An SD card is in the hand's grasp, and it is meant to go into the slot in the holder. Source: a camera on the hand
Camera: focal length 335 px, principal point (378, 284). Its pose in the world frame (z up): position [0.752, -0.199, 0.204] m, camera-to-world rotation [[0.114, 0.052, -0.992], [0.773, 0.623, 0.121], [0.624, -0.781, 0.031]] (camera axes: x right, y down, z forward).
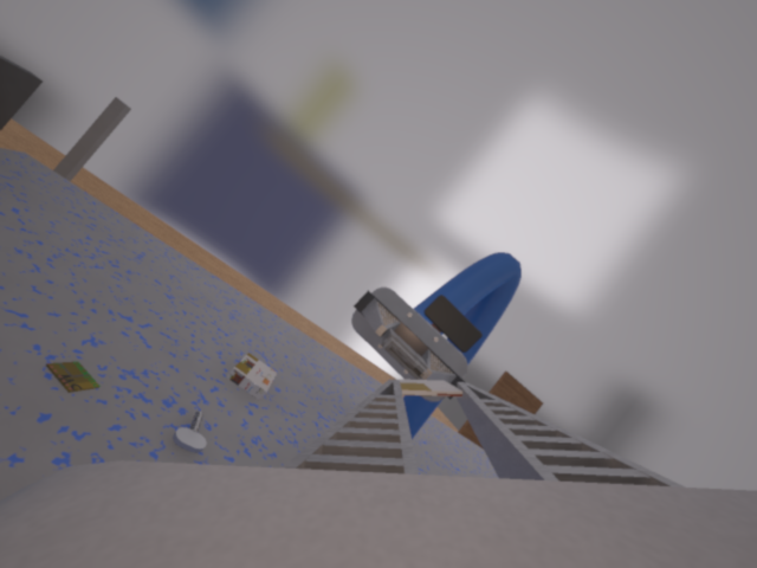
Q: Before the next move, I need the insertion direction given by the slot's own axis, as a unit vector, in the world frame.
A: [-0.99, 0.14, 0.02]

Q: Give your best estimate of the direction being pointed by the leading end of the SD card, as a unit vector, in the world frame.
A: [-0.98, 0.19, -0.11]

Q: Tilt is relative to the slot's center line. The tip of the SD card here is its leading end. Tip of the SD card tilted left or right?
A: Left

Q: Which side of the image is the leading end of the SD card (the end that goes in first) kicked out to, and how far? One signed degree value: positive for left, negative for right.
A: 2°

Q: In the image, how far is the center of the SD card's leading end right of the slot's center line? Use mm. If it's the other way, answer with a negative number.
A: +4

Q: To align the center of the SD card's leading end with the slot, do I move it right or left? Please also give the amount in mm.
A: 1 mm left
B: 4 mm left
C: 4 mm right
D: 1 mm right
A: B

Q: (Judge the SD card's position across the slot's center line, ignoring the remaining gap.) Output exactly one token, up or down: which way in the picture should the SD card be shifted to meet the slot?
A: up

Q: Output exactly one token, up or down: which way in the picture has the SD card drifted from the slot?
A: down

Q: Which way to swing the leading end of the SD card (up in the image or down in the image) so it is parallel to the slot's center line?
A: Up

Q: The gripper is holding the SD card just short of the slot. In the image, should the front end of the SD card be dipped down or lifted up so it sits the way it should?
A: up

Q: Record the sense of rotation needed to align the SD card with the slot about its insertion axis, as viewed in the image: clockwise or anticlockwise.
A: clockwise

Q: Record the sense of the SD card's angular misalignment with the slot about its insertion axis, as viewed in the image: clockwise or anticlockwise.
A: anticlockwise

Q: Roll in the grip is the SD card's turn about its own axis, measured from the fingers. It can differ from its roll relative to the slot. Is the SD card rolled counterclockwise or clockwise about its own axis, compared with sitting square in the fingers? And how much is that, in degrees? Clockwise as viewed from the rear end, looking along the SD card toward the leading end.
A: 0°

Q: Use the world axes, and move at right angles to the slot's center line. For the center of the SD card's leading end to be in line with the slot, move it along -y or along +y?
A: -y

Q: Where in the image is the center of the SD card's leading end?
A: (419, 382)

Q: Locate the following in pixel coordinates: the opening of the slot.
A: (406, 362)

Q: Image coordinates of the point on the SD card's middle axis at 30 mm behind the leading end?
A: (431, 392)

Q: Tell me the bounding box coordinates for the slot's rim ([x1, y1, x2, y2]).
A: [389, 345, 424, 378]

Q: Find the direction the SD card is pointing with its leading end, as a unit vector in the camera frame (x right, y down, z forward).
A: [-0.03, 0.15, 0.99]

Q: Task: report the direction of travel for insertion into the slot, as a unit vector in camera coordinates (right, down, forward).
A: [0.00, 0.02, 1.00]

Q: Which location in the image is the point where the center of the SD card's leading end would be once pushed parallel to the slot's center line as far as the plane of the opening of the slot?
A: (413, 367)

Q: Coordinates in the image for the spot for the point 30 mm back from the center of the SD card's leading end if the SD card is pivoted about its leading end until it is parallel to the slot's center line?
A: (428, 402)

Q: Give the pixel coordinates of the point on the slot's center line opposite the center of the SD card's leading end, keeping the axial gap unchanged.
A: (411, 375)
